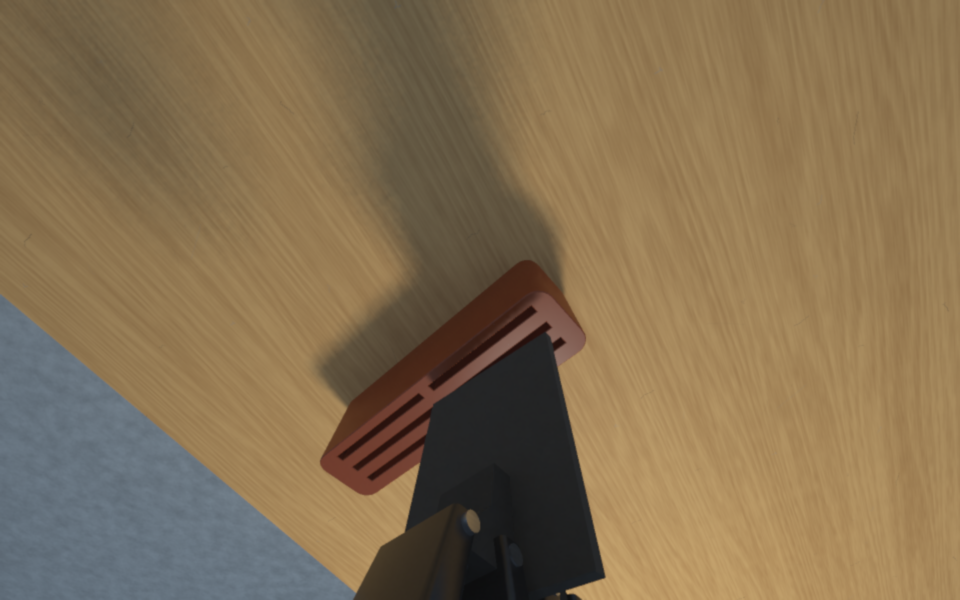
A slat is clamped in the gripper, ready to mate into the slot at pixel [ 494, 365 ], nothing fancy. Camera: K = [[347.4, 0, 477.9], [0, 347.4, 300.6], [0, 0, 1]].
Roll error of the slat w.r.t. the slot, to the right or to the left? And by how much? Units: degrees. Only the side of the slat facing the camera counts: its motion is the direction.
Right, 1°

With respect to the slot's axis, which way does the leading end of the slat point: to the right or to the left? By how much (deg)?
Right, 2°

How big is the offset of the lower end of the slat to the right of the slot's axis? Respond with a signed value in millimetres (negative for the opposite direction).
-3.4

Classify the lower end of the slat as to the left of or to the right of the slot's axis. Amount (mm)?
Left, 3.4 mm

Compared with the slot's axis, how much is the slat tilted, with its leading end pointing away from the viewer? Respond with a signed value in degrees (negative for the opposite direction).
-5

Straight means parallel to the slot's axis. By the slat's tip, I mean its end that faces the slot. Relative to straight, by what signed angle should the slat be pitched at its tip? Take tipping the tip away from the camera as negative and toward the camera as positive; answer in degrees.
-5°

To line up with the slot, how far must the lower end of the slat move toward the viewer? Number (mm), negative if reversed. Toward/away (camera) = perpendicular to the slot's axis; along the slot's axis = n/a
-4.3
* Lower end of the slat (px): [487, 372]
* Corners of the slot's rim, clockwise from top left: [443, 399], [546, 321], [551, 327], [448, 403]
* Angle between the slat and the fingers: 5°
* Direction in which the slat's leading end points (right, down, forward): [0.05, -0.48, 0.88]
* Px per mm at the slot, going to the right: 2.0
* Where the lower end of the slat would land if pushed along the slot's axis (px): [487, 358]
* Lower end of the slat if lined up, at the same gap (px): [495, 380]
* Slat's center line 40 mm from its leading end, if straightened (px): [489, 438]
